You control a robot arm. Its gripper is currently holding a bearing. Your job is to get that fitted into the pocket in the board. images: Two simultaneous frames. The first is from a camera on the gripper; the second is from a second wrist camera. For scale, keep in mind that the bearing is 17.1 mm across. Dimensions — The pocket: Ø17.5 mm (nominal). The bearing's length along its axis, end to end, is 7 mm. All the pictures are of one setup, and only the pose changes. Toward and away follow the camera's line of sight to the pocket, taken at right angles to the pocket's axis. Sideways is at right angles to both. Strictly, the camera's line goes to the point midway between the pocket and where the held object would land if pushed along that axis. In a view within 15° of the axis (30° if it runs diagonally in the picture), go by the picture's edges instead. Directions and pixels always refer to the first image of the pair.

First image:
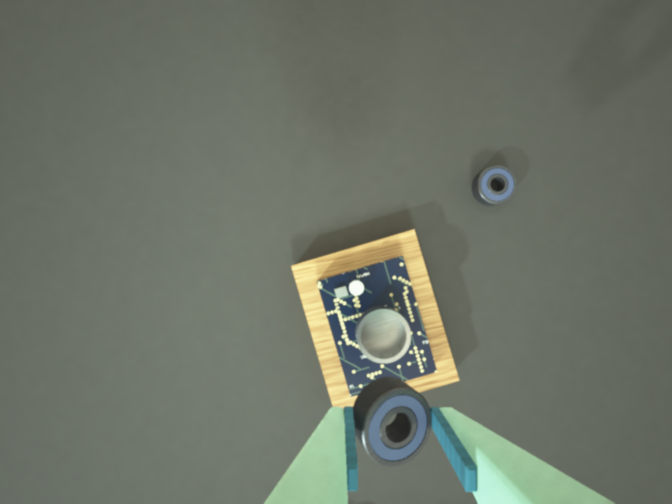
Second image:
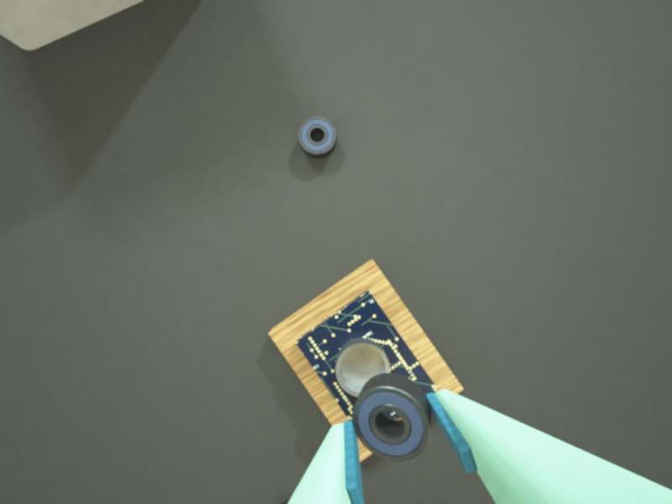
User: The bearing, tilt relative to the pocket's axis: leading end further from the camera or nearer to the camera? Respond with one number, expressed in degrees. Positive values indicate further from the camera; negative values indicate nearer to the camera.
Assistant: -7
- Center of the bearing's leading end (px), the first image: (384, 412)
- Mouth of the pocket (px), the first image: (383, 336)
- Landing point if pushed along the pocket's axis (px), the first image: (367, 351)
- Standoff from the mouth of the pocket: 46.2 mm

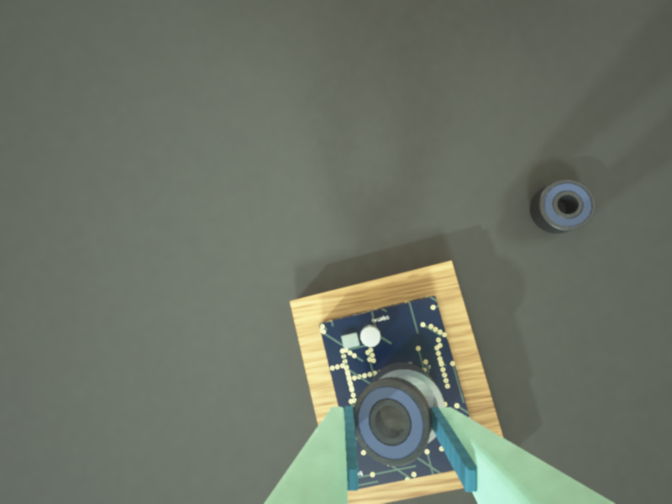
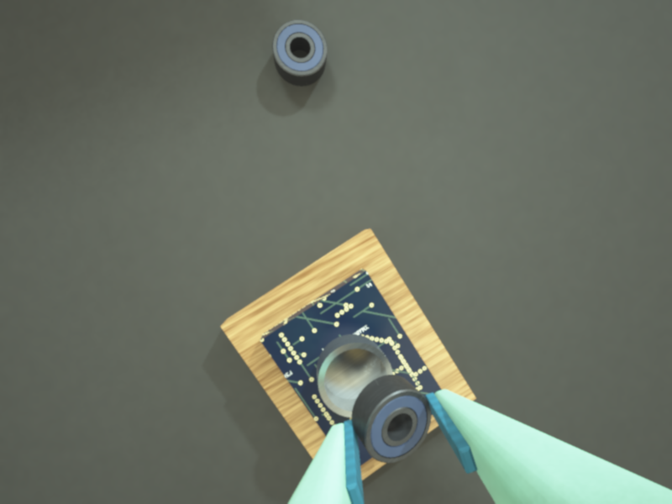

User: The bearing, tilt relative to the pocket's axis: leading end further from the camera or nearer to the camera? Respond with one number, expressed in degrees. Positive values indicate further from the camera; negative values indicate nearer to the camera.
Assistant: +13
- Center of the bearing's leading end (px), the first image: (394, 415)
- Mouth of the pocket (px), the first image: (405, 408)
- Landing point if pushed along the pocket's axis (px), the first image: (391, 396)
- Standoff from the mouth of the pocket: 12.3 mm

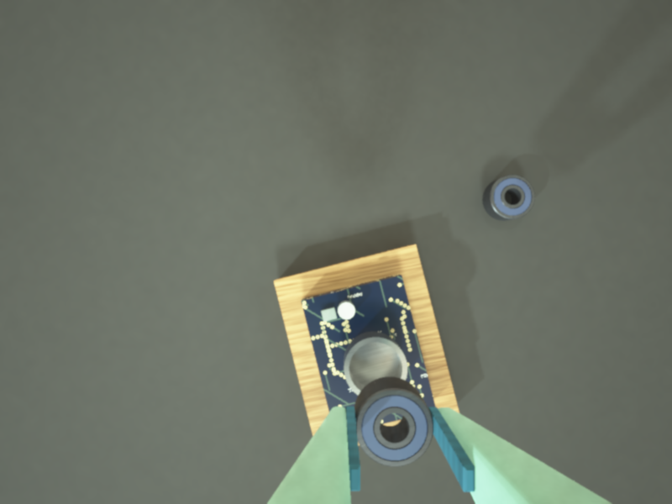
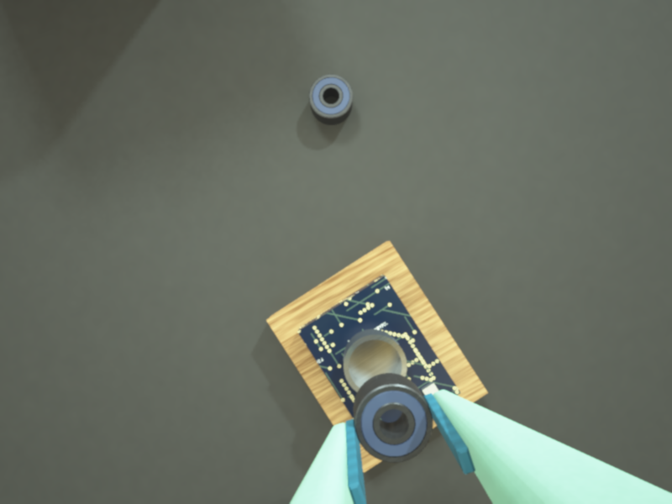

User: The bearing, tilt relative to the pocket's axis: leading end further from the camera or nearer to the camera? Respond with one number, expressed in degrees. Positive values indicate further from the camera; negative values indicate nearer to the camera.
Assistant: 0
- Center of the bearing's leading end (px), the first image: (389, 412)
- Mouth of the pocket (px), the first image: (375, 368)
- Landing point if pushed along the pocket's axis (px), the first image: (375, 368)
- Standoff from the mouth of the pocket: 28.8 mm

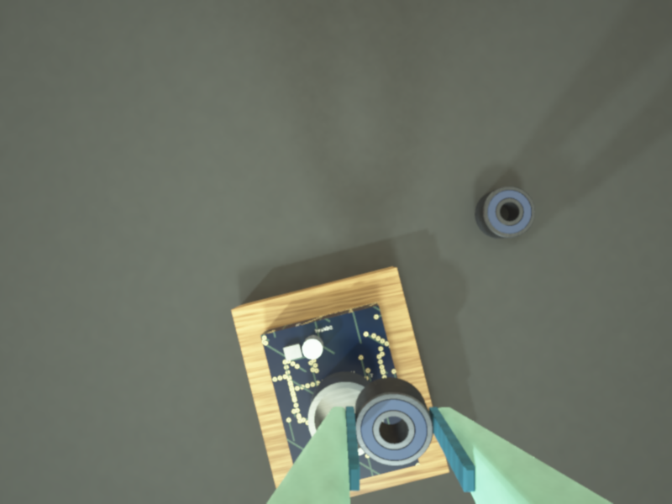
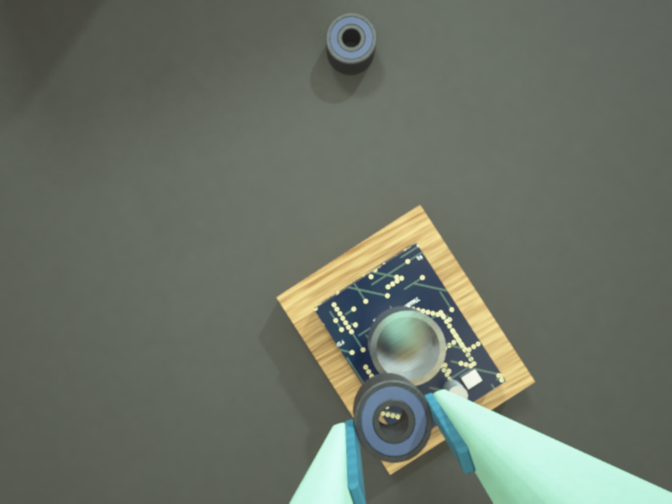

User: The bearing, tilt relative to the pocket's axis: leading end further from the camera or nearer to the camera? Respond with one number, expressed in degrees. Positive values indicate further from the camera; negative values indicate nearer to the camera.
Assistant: -6
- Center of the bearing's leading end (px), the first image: (390, 411)
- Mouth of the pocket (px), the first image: (345, 419)
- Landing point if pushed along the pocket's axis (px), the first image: (383, 390)
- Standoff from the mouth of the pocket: 11.9 mm

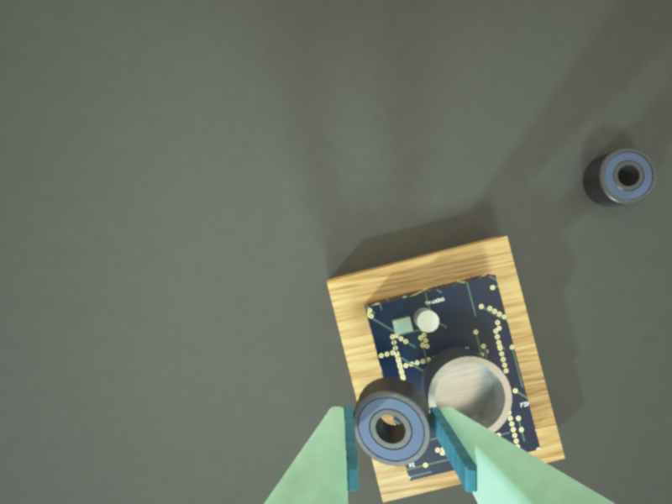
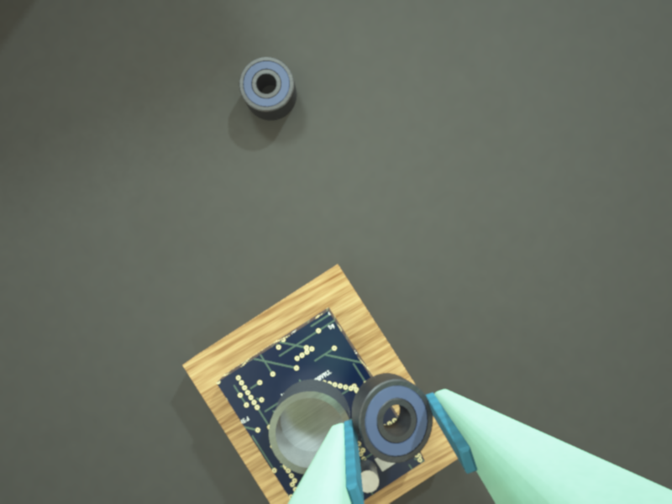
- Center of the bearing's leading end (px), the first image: (392, 411)
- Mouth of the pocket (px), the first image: (470, 398)
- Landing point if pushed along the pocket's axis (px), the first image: (389, 403)
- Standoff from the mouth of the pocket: 4.3 mm

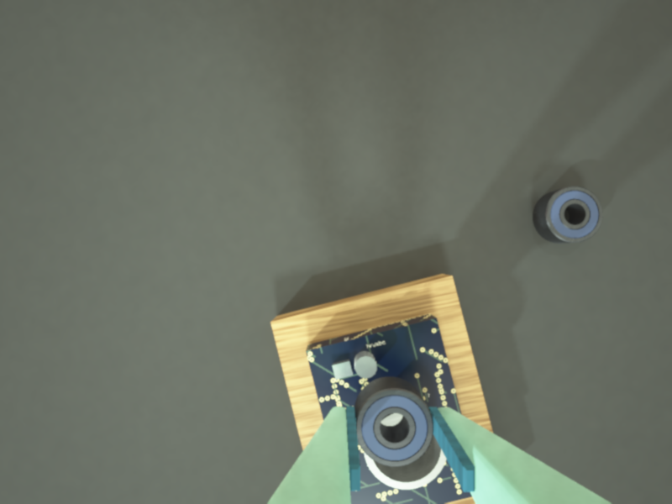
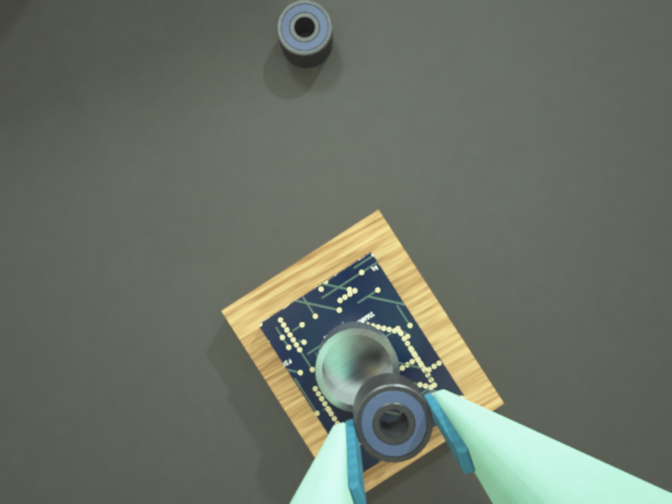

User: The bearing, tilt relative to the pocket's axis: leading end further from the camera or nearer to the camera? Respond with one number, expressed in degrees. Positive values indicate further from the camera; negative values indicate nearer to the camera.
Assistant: 0
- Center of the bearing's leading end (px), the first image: (389, 412)
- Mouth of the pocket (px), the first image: (405, 447)
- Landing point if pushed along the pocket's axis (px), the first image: (387, 406)
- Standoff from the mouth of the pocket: 3.0 mm
